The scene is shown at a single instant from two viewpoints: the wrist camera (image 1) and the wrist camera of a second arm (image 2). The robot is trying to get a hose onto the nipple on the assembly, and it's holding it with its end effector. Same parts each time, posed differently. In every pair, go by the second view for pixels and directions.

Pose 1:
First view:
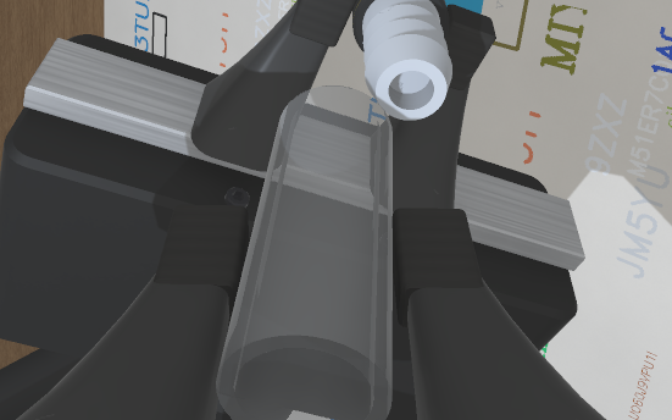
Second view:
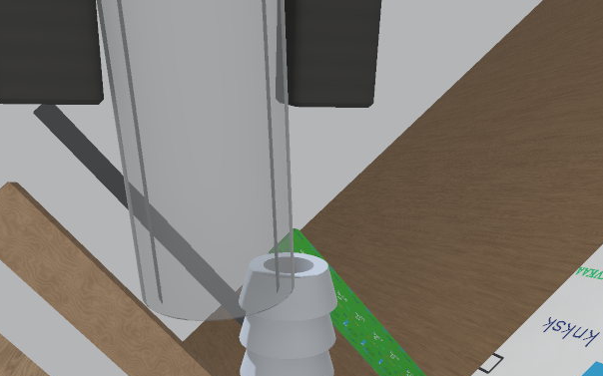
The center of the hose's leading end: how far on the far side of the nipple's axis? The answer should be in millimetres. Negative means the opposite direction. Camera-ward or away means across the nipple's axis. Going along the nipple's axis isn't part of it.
-10.9
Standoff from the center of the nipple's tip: 0.7 mm

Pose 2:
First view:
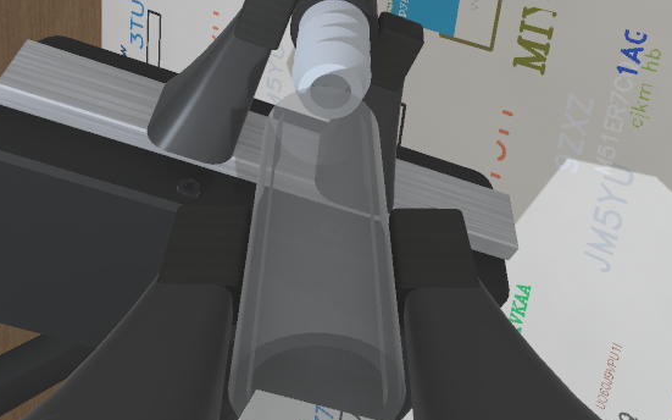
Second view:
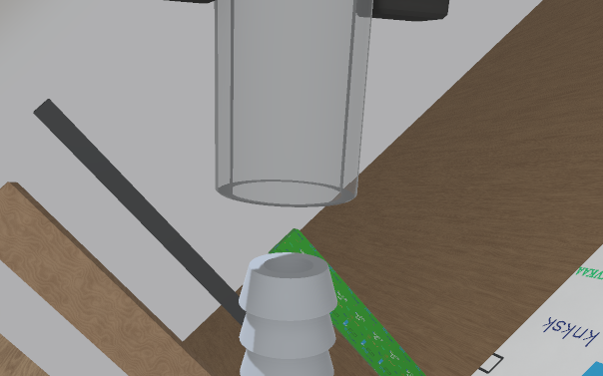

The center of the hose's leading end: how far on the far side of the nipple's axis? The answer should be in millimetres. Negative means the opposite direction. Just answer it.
-1.9
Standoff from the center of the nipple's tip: 10.7 mm

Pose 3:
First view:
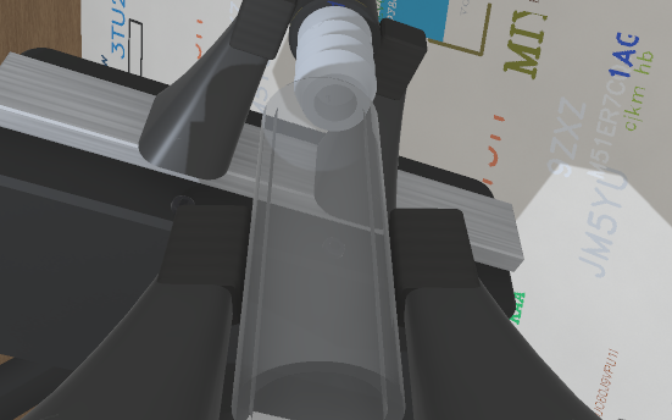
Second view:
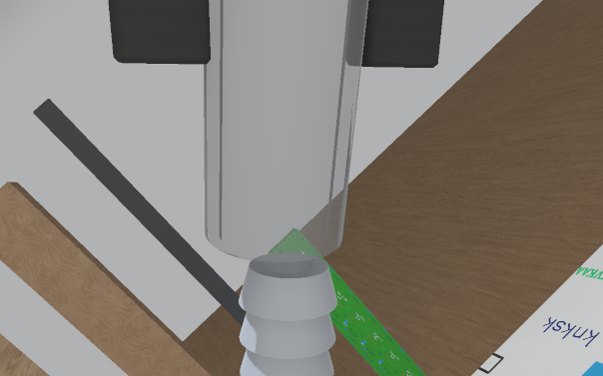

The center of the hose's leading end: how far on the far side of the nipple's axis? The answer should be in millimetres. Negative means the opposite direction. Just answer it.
-1.5
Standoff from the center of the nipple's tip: 4.7 mm

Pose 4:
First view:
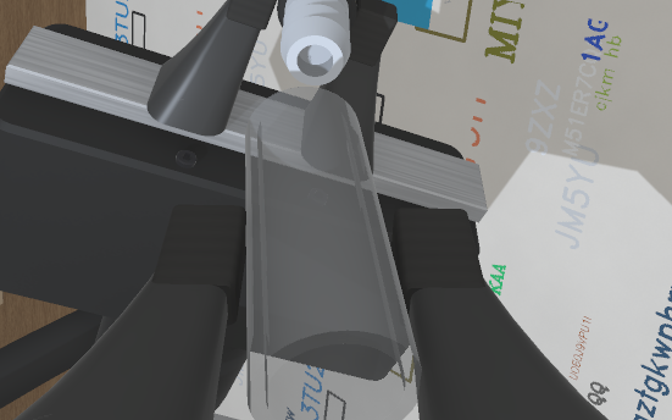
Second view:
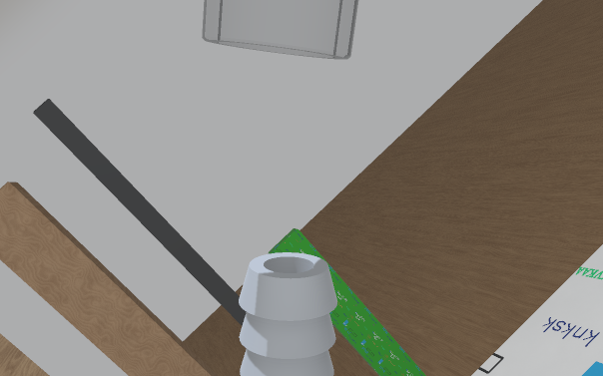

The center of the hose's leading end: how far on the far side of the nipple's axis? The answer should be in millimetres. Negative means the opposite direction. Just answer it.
+0.9
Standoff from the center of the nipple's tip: 27.9 mm

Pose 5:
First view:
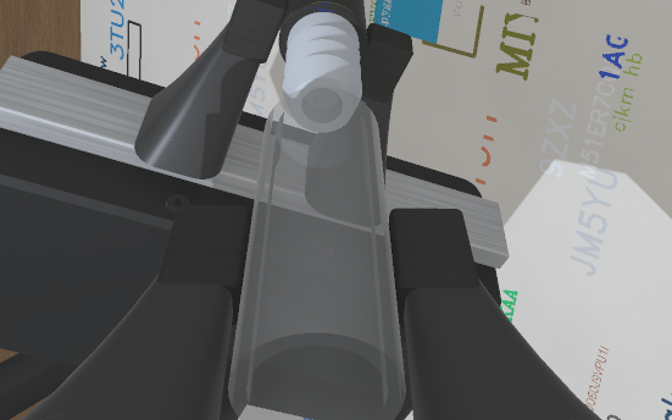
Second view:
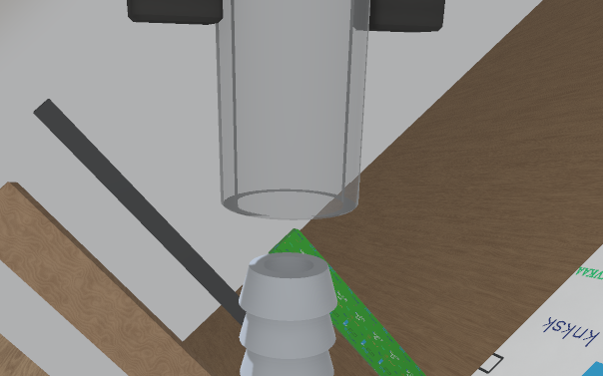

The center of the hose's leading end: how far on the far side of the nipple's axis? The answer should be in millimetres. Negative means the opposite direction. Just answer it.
0.0
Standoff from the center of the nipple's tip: 8.8 mm

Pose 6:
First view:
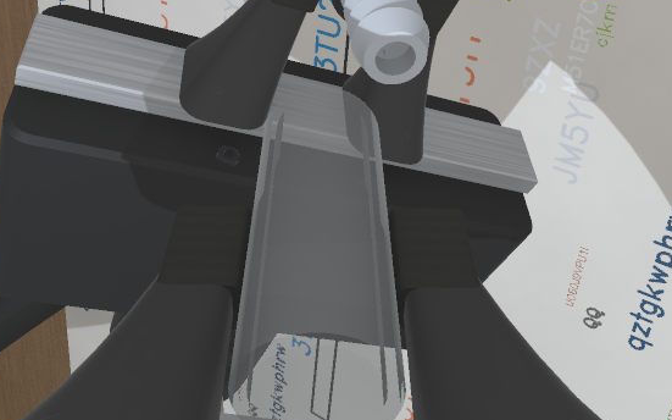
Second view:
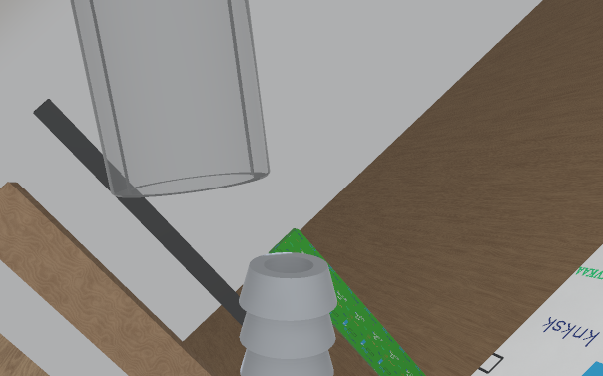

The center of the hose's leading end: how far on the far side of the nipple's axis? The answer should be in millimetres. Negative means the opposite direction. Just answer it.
-8.5
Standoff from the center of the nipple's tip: 13.1 mm
